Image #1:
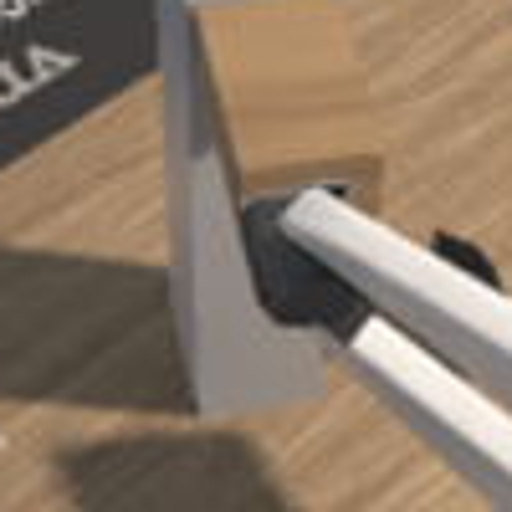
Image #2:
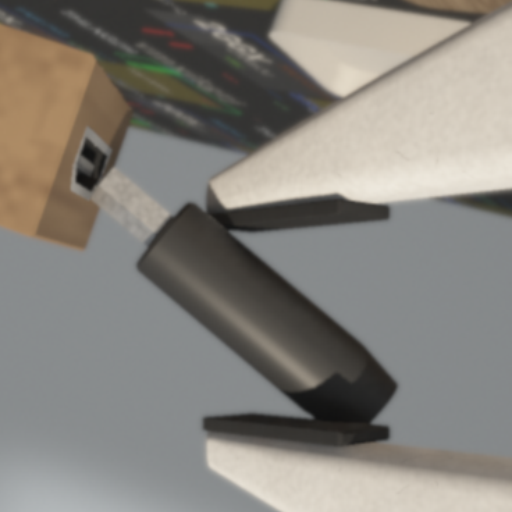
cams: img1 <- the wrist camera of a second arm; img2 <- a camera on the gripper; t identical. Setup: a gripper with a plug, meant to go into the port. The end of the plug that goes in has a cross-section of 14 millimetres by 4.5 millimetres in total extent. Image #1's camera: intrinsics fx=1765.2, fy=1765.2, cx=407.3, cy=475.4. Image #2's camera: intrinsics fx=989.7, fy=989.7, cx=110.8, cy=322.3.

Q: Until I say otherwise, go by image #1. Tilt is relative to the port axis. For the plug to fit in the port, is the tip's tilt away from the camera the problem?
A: Yes
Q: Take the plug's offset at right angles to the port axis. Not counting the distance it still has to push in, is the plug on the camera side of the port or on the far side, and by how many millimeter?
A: On the camera side, 2.6 mm.
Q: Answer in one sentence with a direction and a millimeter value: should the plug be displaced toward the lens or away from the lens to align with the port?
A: It should be displaced 2.6 mm away from the lens.
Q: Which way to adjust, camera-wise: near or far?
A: Far.
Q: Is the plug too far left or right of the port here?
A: left
